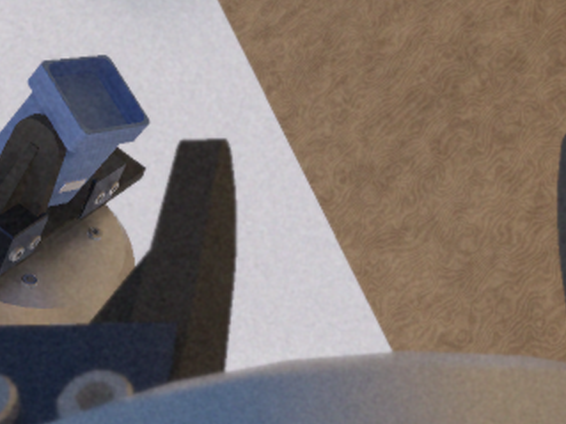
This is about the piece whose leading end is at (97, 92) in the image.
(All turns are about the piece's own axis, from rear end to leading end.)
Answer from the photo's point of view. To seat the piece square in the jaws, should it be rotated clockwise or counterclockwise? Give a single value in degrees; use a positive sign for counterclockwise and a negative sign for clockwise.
17

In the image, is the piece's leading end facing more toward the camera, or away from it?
Toward

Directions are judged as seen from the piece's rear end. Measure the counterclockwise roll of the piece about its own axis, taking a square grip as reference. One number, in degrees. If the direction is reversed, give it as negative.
17

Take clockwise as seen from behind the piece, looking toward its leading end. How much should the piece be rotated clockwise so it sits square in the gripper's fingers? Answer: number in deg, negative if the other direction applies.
17
